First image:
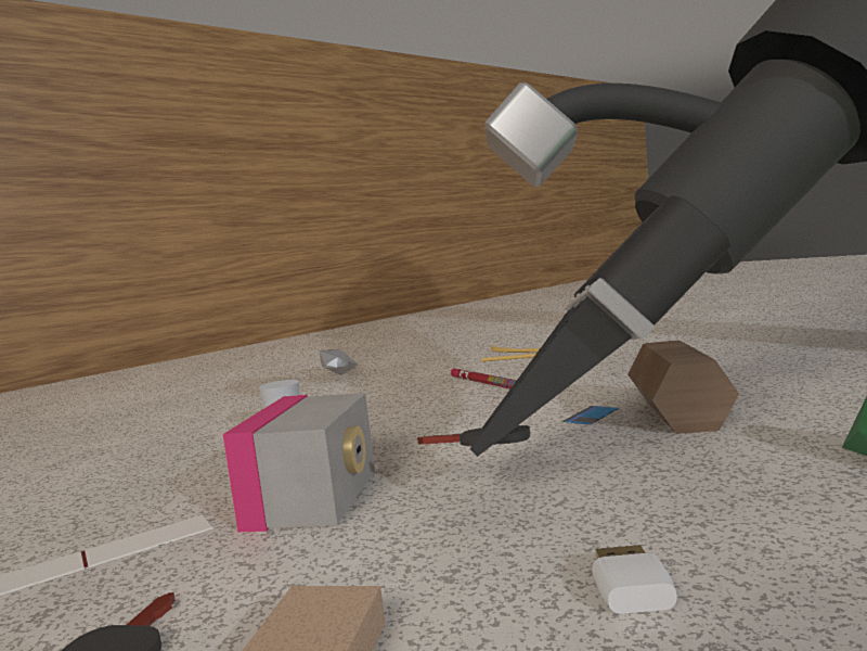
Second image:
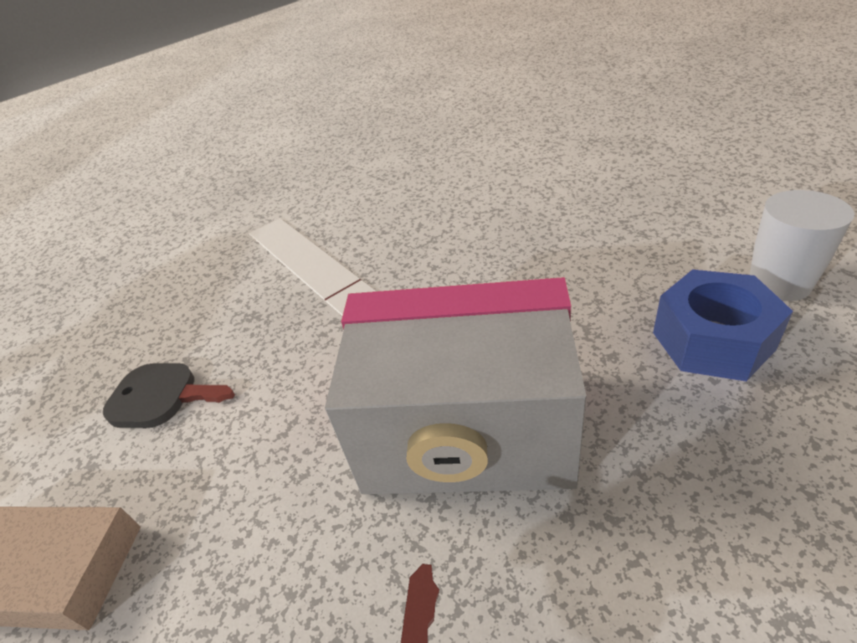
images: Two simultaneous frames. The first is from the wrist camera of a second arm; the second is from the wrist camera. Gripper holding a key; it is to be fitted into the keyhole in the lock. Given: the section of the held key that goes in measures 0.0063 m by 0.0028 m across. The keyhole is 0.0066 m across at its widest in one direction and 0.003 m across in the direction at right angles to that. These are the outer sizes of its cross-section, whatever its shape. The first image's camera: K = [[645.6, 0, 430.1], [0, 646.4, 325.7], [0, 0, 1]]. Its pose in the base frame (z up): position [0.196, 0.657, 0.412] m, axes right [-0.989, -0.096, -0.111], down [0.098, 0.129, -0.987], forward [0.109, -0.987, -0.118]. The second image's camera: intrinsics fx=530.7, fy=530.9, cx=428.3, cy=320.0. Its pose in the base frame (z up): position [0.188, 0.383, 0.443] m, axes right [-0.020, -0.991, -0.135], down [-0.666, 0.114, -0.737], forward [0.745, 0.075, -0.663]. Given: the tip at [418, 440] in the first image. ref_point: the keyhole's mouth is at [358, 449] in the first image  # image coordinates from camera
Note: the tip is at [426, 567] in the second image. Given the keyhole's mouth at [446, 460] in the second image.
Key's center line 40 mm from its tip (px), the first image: [513, 433]
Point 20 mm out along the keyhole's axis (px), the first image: [404, 446]
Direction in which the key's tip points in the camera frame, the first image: [-0.96, 0.11, 0.24]
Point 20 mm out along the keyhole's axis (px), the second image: [444, 540]
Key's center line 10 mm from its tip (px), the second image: [420, 619]
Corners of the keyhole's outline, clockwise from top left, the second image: [432, 457], [459, 456], [460, 463], [434, 464]
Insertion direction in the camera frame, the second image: [0.05, -0.67, 0.74]
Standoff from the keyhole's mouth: 27.1 mm
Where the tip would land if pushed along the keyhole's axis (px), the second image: [432, 453]
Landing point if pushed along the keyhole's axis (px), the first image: [355, 444]
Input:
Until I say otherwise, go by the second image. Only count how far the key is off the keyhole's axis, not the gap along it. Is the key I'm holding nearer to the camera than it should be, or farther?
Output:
It's nearer than it should be.
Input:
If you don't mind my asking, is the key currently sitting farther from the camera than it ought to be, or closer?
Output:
closer
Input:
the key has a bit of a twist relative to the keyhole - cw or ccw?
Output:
cw
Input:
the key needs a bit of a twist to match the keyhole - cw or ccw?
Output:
ccw
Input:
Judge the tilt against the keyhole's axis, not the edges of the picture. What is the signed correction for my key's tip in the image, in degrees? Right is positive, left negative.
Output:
-4°
